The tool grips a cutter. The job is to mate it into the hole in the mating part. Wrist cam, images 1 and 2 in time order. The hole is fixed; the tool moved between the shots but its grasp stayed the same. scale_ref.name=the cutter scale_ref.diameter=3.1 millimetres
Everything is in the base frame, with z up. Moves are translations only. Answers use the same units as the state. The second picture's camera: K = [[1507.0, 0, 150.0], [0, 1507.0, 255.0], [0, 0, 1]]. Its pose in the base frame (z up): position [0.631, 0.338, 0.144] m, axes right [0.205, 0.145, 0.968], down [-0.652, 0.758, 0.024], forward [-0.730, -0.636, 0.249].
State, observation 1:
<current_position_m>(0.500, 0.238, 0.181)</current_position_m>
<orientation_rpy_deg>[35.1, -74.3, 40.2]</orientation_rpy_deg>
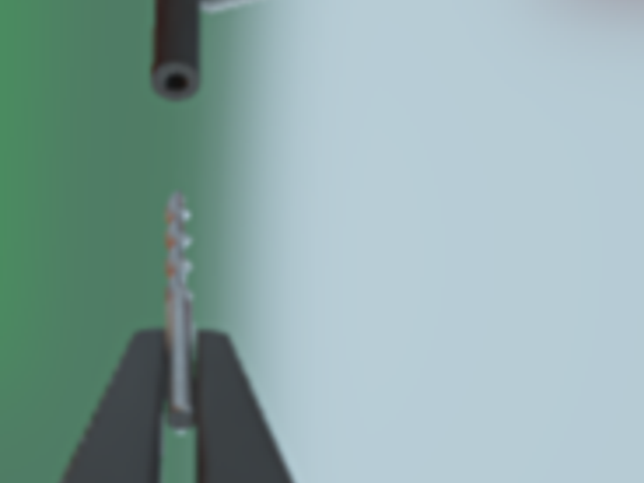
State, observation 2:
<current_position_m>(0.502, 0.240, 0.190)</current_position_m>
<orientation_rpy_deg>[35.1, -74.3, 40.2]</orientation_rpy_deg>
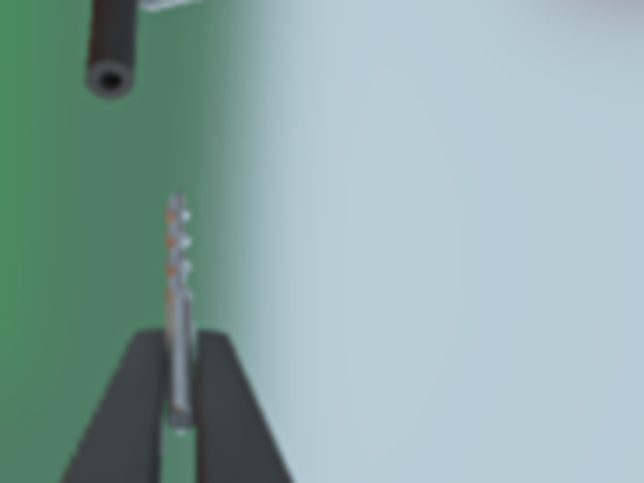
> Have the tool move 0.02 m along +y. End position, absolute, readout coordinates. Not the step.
(0.502, 0.260, 0.190)
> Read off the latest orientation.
[35.1, -74.3, 40.2]
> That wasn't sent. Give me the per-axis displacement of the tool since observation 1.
(0.002, 0.002, 0.009)
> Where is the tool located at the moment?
(0.502, 0.240, 0.190)
